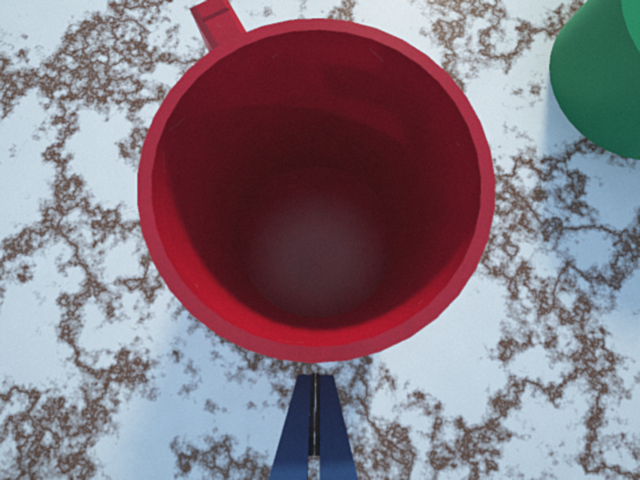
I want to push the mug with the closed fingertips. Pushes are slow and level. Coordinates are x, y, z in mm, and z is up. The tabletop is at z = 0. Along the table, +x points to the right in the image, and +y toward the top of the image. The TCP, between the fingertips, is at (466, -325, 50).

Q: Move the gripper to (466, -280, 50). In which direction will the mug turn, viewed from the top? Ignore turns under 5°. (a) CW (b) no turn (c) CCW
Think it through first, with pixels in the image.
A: The push goes from (315, 381) to (313, 257).
In the image, it goes mostly up.
The center of mass is at (310, 212). Projected to the push's height, it's at (309, 208).
The push's line passes through the center of mass.
Pushing up, through the center of mass, slides it with almost no turn.
Answer: b

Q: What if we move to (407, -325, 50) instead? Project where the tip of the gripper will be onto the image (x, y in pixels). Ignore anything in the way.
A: (153, 381)

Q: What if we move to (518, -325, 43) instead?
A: (450, 376)

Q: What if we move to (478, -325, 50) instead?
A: (348, 381)

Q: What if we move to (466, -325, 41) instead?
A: (315, 375)
